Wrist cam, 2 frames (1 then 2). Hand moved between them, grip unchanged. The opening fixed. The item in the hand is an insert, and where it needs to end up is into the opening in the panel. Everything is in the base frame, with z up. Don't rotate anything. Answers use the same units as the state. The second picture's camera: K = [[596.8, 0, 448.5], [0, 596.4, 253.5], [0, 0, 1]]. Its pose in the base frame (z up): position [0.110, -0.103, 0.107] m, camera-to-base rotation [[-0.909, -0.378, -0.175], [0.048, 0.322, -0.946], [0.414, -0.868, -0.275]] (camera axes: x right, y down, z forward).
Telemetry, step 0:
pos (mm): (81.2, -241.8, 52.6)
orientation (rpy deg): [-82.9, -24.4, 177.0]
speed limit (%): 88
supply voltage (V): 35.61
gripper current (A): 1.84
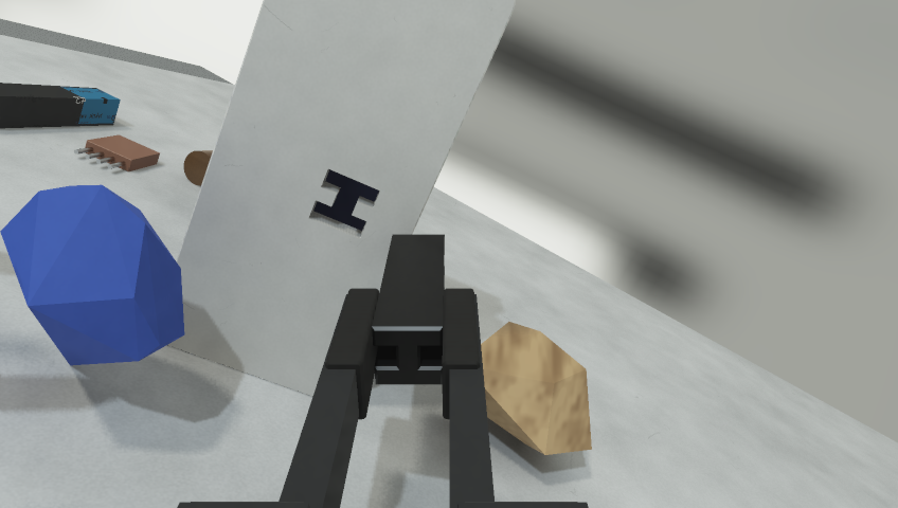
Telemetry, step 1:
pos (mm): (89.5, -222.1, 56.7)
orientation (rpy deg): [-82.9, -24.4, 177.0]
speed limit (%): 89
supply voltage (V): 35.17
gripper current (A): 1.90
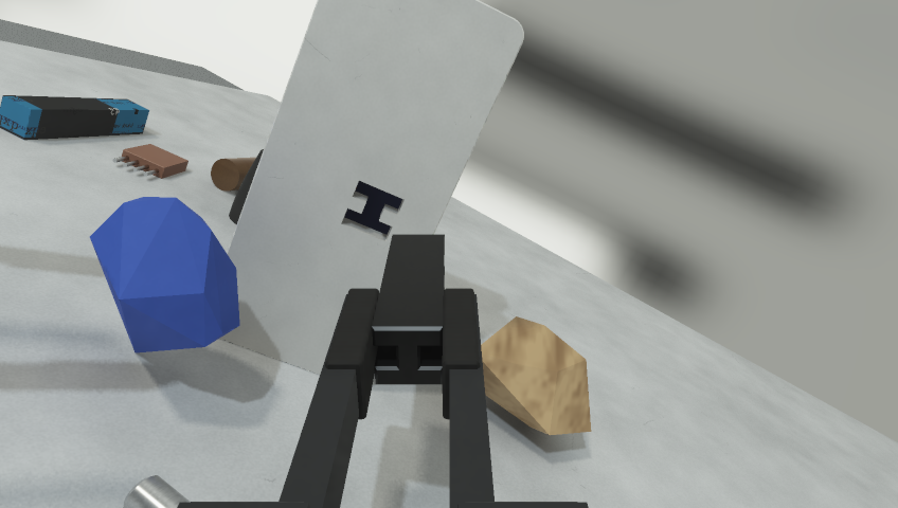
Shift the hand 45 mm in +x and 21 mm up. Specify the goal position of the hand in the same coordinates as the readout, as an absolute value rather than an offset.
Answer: (134.5, -222.1, 77.7)
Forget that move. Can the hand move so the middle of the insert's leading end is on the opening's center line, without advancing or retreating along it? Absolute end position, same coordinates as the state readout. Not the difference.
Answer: (104.8, -222.1, 56.7)
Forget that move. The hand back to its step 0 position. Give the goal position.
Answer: (81.2, -241.8, 52.6)
